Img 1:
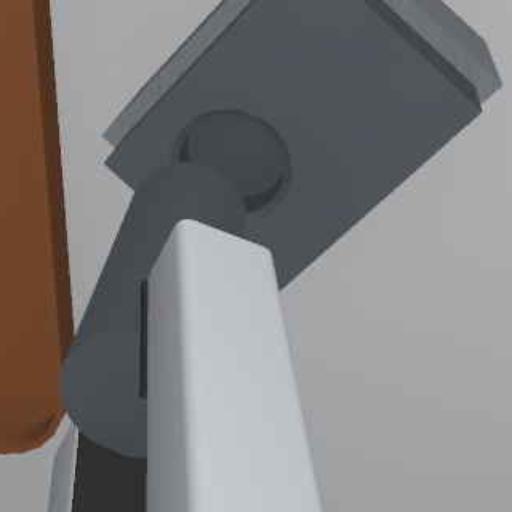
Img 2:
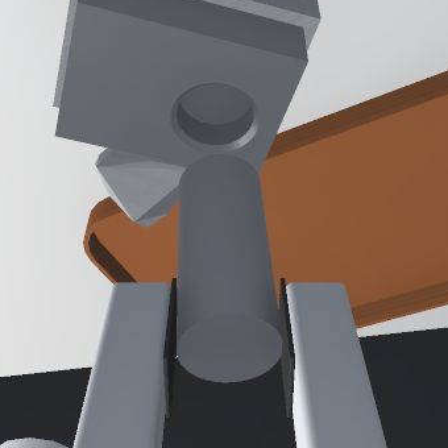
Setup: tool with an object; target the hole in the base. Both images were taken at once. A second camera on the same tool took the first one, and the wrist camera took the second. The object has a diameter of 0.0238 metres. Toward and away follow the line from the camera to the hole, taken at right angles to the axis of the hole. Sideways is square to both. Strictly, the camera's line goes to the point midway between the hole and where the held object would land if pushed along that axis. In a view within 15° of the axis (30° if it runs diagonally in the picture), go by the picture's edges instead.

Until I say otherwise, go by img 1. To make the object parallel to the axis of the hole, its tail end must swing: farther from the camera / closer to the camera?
closer
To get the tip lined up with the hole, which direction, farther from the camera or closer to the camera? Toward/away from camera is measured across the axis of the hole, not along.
closer
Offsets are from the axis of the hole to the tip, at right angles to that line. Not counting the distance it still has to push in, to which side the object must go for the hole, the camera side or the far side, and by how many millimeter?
To the camera side, 1.8 mm.
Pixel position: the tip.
(188, 214)
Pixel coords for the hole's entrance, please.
(229, 168)
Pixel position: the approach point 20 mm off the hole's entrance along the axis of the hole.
(215, 202)
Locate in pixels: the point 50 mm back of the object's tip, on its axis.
(143, 368)
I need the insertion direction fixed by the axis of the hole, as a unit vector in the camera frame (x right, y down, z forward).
[0.23, -0.30, 0.93]
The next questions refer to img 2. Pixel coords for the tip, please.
(219, 187)
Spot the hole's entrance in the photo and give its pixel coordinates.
(214, 119)
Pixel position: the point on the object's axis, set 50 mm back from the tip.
(228, 325)
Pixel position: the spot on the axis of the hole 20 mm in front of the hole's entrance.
(213, 161)
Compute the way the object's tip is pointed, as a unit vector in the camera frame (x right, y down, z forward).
[-0.04, -0.57, 0.82]
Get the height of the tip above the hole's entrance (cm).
2.66 cm
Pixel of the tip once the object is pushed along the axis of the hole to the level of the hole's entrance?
(221, 129)
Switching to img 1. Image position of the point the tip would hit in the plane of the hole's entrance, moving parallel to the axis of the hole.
(210, 167)
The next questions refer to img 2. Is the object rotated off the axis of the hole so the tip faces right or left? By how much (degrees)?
left, 3°
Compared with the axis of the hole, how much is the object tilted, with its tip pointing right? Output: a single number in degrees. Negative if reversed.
-3
